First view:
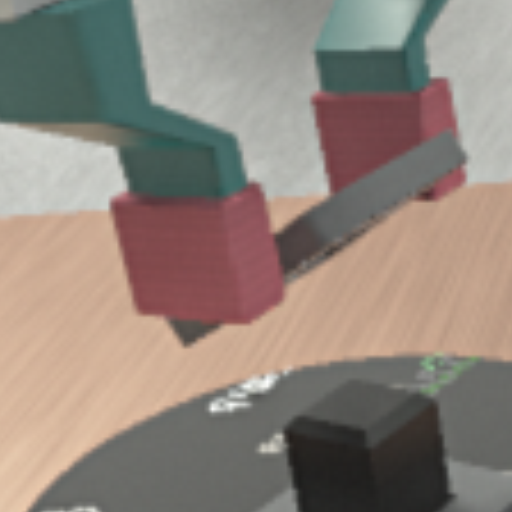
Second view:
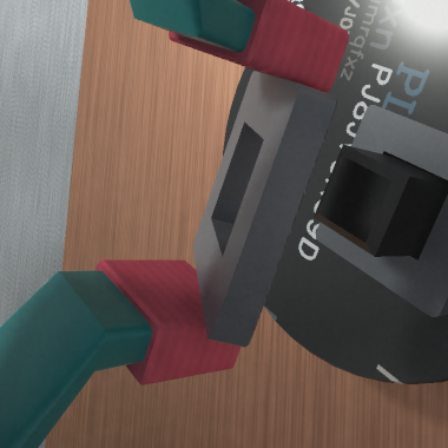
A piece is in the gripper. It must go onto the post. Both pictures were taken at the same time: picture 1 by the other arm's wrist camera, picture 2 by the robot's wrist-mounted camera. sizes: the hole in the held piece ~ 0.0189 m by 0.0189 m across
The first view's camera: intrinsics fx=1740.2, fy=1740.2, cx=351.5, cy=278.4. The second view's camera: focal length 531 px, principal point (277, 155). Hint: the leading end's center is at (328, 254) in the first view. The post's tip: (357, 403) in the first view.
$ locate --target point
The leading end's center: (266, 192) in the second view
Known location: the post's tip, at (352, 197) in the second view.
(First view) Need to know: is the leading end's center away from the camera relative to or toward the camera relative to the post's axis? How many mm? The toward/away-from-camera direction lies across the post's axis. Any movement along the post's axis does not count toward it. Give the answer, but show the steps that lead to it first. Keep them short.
The first view: leading end at (328, 254), post at (357, 403)
The second view: leading end at (266, 192), post at (352, 197)
Let g be the gap along the axis, d the offset away from the first view's camera, and s the offset to the right in the first view
s ≈ -0.6 mm
In the first view it looks 22.6 mm out along the axis: 0.9 g + 0.43 d = 22.6
In the second view it looks 0.9 mm across the axis (down is positive): -0.92 d - 0.4 s = 0.9
Solving: g = 25.5 mm, d = -0.7 mm
So: Toward, 0.7 mm
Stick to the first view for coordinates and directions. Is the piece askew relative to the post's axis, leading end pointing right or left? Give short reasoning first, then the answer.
Leading end at (328, 254)
10 mm back along its center line: (291, 198)
If it were straight, that would be at (317, 191)
The difference has a component of 27.2 px left
At about 6.73 px/mm, that's 27.2 / 6.73 = 4.0 mm
Its tail end leans asin(4.0 / 10) = 24° that way, so its leading end points right
So: Right
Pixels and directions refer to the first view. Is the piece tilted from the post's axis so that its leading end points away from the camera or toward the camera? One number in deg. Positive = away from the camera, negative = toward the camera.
-23
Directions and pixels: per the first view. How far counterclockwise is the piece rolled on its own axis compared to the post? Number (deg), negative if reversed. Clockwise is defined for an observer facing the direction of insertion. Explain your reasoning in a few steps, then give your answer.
Across its leading end, its midline runs from (258, 304) to (405, 198)
Matched to the post, that would run from (261, 302) to (401, 201)
So it's rolled about 3° counterclockwise
So: 3
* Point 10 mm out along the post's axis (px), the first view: (347, 345)
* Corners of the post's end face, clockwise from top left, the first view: (297, 414), (350, 378), (417, 391), (365, 429)
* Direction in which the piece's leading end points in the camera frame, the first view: [0.55, 0.83, -0.02]
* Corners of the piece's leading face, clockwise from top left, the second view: (279, 79), (340, 98), (247, 353), (218, 252)
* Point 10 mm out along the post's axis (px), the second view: (323, 194)
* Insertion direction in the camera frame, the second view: [0.67, 0.13, 0.73]
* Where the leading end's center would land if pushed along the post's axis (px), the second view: (351, 202)
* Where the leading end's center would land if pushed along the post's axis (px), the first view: (354, 406)
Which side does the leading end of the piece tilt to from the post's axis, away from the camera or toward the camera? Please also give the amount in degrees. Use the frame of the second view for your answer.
Toward, 31°
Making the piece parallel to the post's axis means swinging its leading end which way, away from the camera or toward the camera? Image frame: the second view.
Away
